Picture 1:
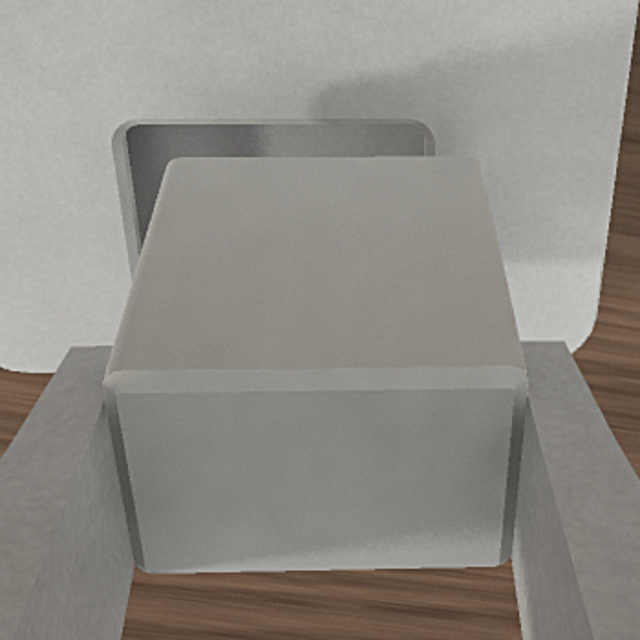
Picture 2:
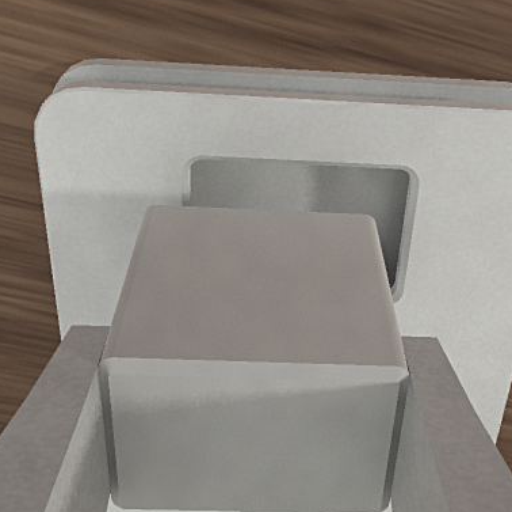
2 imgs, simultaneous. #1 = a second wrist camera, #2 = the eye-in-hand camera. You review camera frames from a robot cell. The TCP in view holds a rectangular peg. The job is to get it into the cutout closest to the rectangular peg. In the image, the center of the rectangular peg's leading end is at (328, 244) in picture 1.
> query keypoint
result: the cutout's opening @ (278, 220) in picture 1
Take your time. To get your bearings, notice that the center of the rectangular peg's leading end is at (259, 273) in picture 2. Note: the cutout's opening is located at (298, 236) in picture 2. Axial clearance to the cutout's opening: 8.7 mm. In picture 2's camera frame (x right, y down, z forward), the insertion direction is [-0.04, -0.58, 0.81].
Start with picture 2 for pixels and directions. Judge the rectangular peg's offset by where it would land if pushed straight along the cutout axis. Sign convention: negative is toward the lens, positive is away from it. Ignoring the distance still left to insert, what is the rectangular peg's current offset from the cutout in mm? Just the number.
1.5

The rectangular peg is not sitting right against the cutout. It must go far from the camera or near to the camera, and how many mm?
Near to the camera, by 1.5 mm.

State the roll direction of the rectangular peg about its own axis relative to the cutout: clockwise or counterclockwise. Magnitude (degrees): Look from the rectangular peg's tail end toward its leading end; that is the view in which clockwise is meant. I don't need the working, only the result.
0 deg

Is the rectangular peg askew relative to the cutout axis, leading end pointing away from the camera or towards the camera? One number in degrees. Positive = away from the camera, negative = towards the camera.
1
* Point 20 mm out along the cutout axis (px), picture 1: (268, 315)
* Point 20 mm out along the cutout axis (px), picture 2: (301, 305)
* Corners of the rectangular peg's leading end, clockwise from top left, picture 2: (154, 209), (366, 218), (354, 331), (159, 324)
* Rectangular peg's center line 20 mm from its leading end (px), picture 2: (256, 351)
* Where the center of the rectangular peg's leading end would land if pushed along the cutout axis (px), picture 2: (260, 244)
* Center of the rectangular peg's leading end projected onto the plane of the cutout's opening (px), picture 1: (329, 206)
